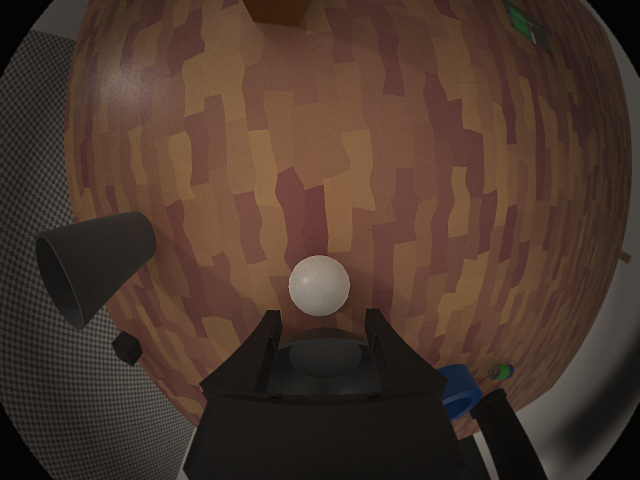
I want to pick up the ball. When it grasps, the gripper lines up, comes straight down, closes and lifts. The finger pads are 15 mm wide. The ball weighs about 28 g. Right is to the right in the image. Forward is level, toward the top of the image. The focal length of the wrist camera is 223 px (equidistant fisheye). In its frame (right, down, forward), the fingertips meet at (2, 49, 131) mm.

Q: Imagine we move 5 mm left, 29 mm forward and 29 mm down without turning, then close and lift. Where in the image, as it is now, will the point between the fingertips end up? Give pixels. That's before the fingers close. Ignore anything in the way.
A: (315, 257)

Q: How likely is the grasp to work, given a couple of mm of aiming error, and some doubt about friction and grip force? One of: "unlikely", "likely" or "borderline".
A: unlikely
